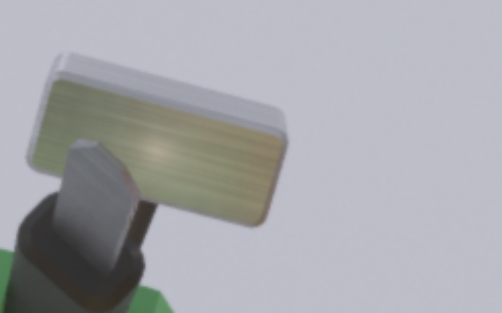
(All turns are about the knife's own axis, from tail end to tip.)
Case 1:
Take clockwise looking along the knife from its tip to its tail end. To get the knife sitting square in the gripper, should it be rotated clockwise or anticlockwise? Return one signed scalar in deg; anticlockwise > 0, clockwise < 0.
+27.4

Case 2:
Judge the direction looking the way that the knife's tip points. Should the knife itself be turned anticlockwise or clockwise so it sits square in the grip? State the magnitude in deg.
27.4 degrees clockwise

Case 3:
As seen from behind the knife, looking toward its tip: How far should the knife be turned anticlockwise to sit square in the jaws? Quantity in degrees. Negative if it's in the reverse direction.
-27.4
